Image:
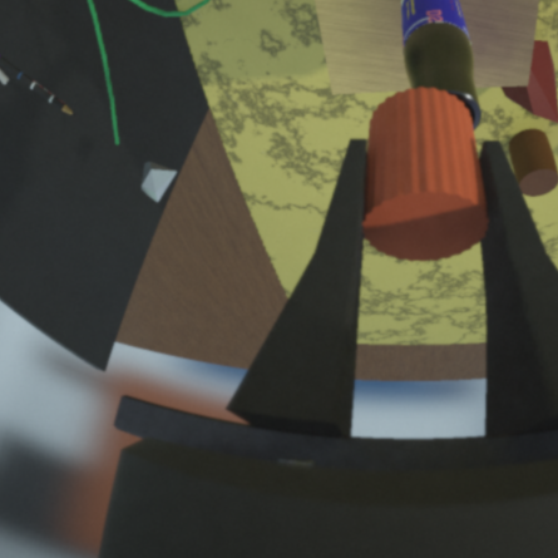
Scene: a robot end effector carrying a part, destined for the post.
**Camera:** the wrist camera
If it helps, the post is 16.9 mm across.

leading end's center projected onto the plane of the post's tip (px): [420, 120]
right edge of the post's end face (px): [481, 115]
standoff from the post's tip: 2.7 mm
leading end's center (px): [420, 128]
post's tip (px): [447, 119]
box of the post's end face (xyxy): [412, 91, 481, 143]
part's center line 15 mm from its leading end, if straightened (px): [423, 176]
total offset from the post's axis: 6.6 mm
